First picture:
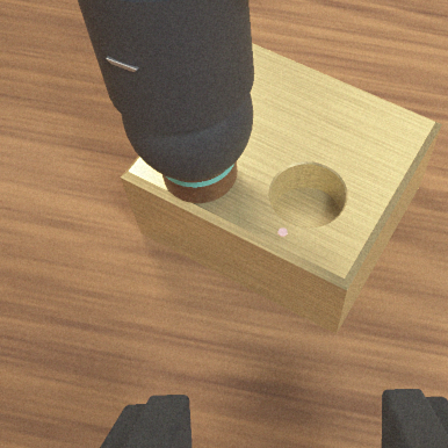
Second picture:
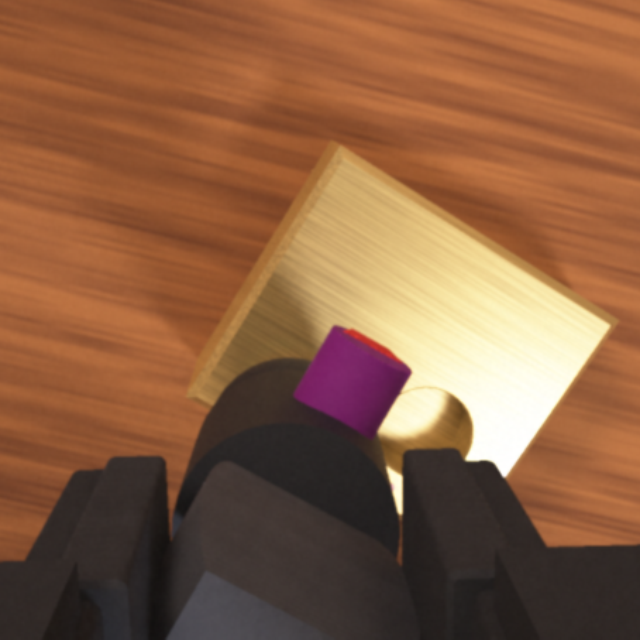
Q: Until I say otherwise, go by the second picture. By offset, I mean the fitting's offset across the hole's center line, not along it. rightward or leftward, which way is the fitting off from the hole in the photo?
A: leftward
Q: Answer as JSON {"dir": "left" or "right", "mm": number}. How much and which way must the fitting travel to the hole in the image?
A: {"dir": "right", "mm": 21.9}
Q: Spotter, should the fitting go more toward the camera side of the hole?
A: No
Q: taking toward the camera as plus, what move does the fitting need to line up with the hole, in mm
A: -11.3 mm
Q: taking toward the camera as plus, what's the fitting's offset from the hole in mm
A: +11.3 mm
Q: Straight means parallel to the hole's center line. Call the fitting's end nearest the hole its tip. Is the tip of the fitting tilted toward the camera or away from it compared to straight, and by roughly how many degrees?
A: Away from the camera, 3.4°
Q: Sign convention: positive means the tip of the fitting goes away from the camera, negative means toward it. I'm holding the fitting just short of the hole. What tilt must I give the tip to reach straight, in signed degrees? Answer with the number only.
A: -3.4
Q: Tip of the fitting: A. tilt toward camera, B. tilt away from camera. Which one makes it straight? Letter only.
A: A
